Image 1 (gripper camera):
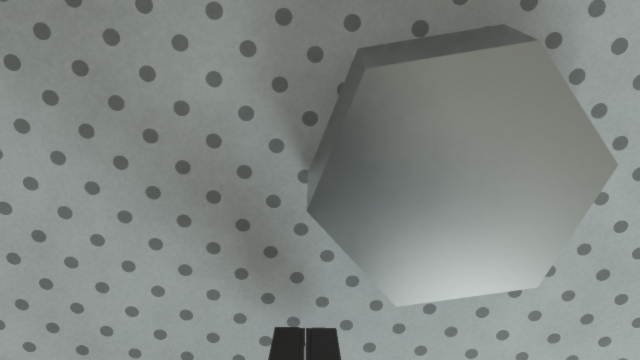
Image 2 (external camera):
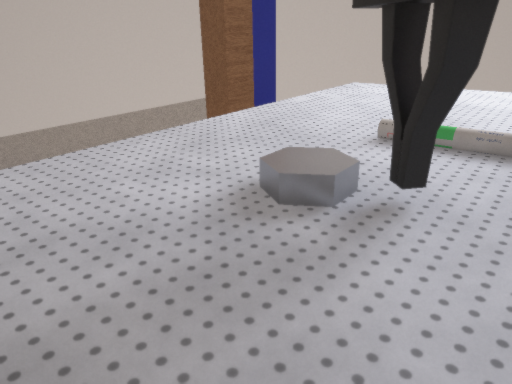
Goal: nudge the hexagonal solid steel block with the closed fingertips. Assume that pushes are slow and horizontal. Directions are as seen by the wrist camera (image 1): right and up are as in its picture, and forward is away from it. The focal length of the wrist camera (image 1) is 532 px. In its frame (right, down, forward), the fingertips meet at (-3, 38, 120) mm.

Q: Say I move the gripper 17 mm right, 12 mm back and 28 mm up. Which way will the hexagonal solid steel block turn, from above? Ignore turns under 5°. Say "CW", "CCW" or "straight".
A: straight
